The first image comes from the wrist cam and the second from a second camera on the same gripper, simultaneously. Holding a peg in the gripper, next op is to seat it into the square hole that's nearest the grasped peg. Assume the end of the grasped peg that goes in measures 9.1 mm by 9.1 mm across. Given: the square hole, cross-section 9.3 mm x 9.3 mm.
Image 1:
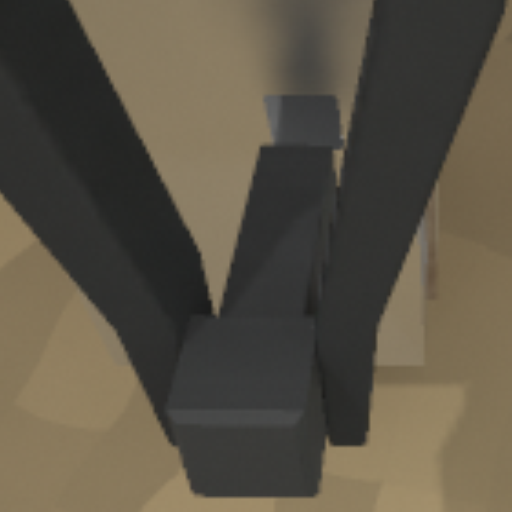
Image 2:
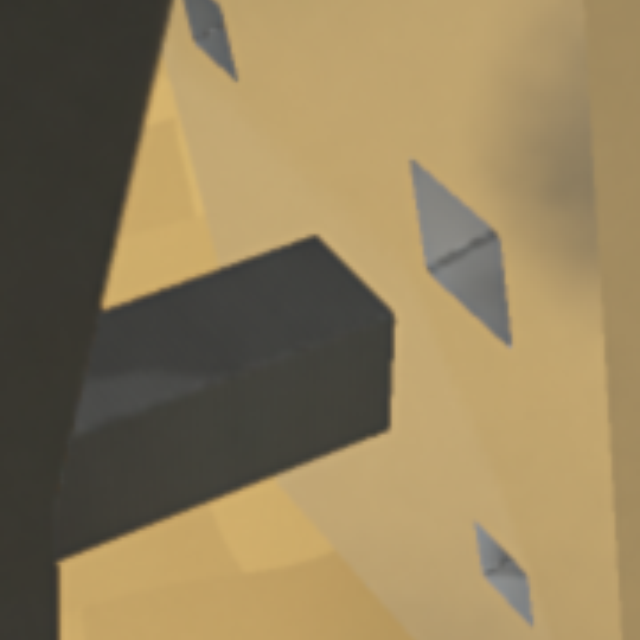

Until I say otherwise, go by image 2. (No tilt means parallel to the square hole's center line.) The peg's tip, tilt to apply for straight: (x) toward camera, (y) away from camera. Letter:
x

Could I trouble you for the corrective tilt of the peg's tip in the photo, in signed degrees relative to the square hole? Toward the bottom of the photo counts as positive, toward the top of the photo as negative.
-8°

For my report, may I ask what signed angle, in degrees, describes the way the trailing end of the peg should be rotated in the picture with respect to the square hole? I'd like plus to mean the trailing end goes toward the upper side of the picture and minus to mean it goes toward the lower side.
-8°

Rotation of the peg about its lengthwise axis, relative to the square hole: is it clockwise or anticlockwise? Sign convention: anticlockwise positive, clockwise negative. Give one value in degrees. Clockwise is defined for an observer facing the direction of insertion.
0

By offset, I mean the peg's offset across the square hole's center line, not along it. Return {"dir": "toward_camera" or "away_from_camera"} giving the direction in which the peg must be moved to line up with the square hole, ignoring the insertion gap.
{"dir": "toward_camera"}

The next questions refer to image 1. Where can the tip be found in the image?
(300, 176)

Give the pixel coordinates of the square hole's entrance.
(304, 123)

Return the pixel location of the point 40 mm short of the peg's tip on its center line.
(254, 412)

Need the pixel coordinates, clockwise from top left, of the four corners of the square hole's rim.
(262, 95), (337, 95), (344, 149), (274, 149)

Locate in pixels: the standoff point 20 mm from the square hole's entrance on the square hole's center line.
(292, 243)

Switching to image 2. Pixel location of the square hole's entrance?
(461, 254)

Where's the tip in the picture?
(351, 333)

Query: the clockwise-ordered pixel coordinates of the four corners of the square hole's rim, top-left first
(408, 154), (500, 234), (513, 352), (426, 271)

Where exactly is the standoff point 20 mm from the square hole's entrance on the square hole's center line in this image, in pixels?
(174, 417)

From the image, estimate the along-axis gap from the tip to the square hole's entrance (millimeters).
7.9 mm

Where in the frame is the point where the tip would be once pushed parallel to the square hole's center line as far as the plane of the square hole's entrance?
(461, 270)

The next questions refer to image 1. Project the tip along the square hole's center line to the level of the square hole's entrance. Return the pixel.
(304, 131)
